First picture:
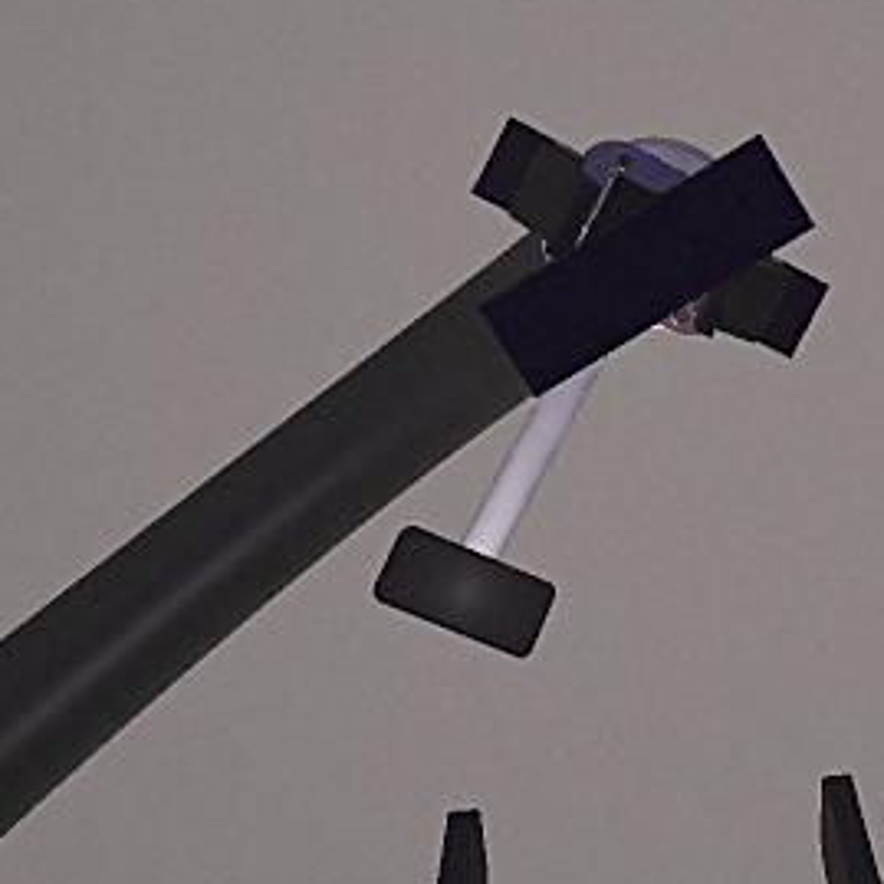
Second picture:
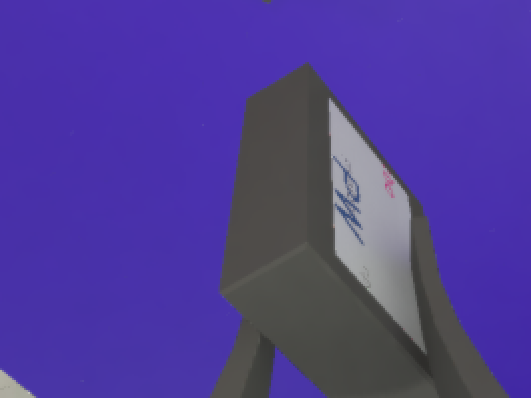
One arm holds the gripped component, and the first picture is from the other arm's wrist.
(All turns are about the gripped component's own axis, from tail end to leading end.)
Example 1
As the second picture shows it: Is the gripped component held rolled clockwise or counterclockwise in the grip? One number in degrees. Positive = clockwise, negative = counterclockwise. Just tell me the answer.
-31
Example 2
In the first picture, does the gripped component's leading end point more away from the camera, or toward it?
toward
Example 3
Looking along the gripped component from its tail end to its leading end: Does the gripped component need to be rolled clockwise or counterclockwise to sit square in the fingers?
clockwise
